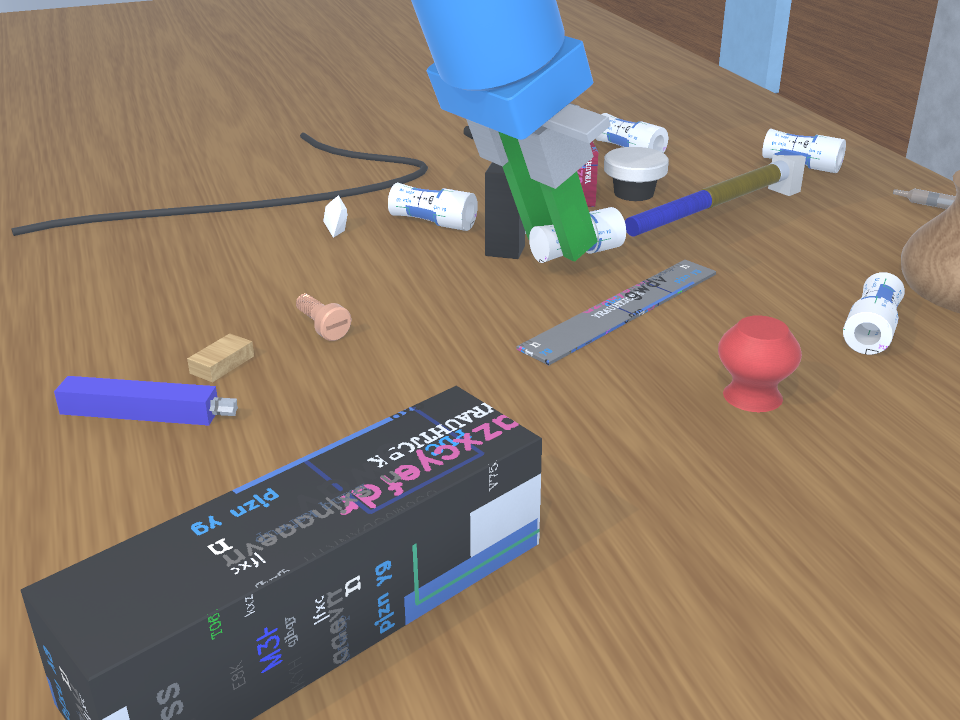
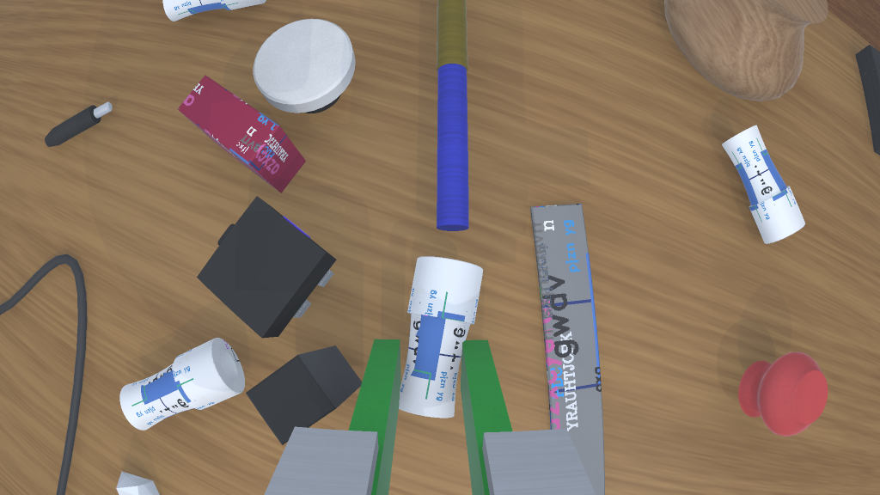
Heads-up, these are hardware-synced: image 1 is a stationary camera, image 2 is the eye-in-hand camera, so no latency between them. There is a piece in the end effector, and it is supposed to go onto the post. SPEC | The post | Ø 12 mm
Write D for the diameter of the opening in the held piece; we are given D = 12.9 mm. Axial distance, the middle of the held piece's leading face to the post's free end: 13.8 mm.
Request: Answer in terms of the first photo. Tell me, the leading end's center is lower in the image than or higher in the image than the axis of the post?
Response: Higher
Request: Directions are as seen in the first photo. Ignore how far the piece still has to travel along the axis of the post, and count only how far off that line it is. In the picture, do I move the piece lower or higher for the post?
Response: Move it lower in the picture.
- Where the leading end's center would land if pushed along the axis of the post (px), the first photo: [630, 221]
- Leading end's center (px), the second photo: [450, 264]
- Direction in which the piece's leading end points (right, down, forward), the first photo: [0.87, -0.24, 0.43]
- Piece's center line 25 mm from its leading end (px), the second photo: [438, 333]
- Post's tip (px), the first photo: [631, 226]
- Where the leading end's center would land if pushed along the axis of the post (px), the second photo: [450, 226]
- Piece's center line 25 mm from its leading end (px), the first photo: [579, 235]
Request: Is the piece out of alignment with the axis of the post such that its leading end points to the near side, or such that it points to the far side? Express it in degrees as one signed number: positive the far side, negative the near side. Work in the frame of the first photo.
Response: -8
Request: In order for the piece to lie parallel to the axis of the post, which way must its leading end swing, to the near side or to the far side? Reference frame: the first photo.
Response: Far side
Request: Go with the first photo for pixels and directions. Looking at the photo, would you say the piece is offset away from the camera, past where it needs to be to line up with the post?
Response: No
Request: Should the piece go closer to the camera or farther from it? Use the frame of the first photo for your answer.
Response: Farther
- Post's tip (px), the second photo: [452, 228]
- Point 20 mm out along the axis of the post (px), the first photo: [608, 235]
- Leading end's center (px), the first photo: [614, 227]
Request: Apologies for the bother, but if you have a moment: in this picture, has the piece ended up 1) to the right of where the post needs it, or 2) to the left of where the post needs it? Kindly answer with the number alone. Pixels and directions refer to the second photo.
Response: 2
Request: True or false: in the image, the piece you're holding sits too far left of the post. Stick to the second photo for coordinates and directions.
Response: True
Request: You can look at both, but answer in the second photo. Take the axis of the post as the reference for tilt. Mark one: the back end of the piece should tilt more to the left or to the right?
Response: right
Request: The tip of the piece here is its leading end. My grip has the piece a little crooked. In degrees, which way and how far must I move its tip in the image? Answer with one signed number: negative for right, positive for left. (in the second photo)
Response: 10°
